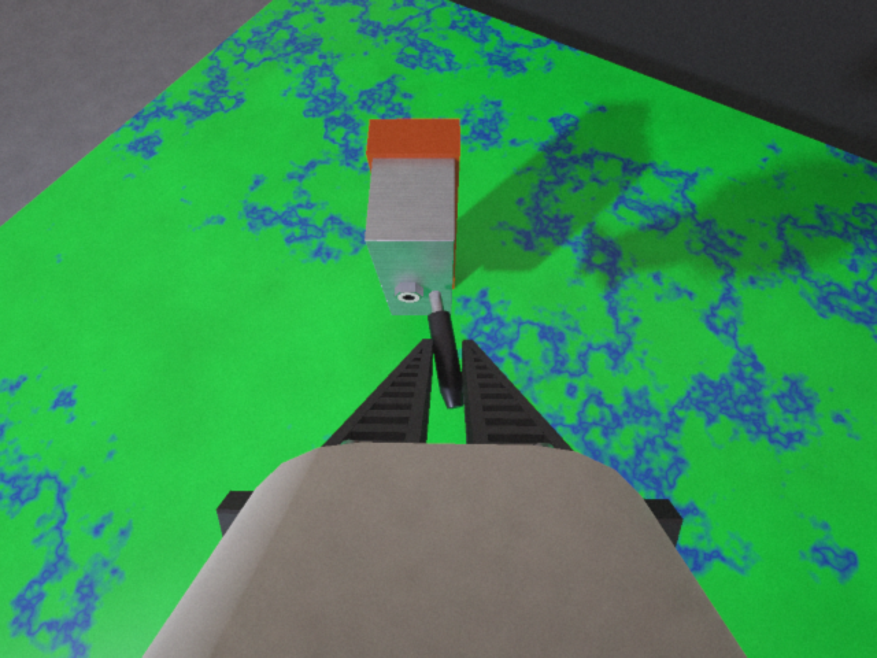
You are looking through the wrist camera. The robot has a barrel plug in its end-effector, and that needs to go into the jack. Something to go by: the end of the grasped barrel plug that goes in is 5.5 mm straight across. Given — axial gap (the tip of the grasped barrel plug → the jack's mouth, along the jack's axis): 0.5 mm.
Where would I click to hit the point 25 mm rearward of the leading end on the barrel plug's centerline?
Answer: (444, 346)

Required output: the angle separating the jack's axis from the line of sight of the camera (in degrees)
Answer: 65

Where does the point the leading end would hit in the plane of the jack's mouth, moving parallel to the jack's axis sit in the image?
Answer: (434, 291)

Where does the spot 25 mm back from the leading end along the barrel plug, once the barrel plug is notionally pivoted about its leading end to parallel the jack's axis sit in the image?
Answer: (433, 347)

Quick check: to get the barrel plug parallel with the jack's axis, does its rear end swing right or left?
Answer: left

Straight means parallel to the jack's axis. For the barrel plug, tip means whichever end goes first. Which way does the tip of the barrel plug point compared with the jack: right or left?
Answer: Left

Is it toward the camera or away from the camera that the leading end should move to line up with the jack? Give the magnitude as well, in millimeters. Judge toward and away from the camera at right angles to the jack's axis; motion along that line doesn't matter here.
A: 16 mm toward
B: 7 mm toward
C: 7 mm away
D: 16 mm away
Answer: C

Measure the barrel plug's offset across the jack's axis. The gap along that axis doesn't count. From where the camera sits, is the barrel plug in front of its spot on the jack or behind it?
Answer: in front
